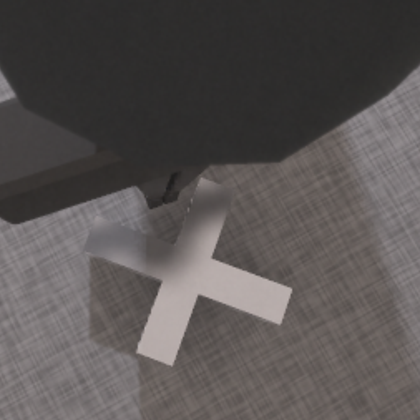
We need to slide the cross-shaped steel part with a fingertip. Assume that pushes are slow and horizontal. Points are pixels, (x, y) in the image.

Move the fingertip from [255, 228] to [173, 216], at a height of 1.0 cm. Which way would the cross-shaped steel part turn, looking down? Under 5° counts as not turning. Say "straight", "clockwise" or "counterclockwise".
counterclockwise
